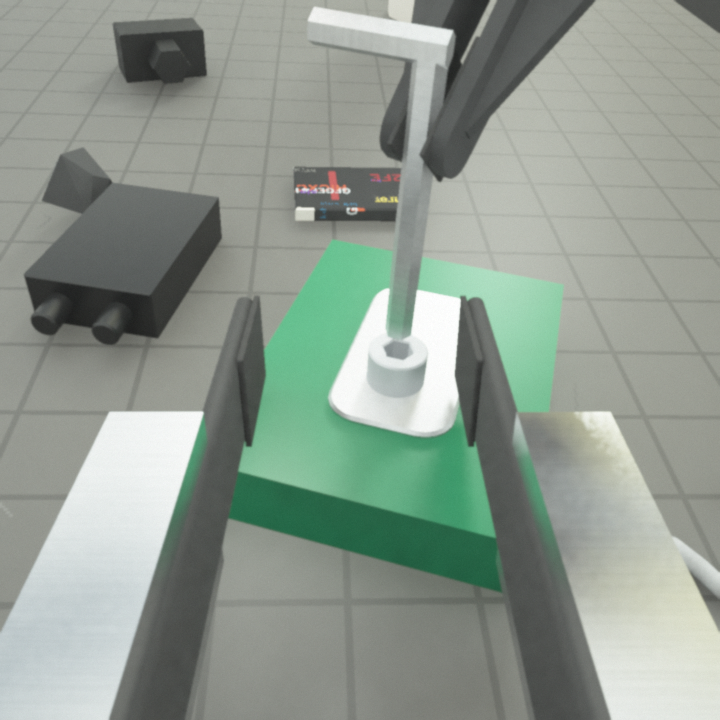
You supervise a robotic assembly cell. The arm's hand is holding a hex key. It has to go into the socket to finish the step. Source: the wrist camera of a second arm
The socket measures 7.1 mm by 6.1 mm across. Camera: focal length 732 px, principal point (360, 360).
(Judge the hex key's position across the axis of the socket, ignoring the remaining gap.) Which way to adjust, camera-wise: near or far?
Near.

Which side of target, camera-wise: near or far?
Far.
